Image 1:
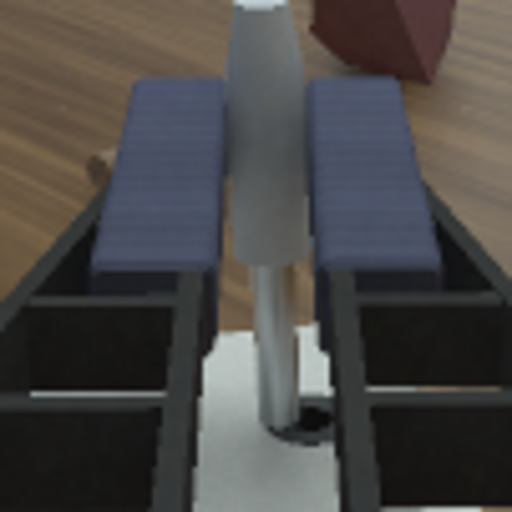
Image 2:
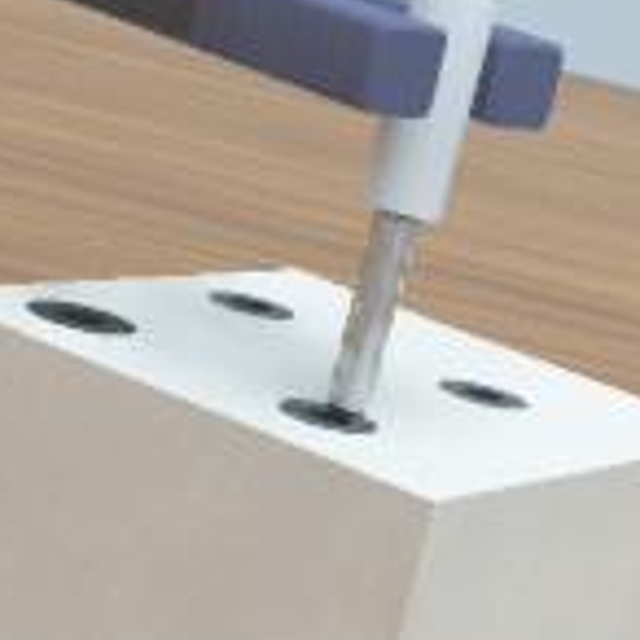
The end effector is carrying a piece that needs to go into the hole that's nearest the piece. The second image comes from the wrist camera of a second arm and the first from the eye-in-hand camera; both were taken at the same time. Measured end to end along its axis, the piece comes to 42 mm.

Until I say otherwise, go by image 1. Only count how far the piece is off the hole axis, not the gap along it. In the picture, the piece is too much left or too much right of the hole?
Too much left

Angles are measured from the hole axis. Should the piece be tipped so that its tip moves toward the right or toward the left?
Its tip should move toward the left.

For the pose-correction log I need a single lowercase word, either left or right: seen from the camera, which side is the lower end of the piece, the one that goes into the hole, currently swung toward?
right

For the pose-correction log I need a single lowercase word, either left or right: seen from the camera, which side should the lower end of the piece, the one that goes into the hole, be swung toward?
left

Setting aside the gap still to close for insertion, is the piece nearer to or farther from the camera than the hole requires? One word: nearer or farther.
nearer

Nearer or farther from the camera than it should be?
nearer
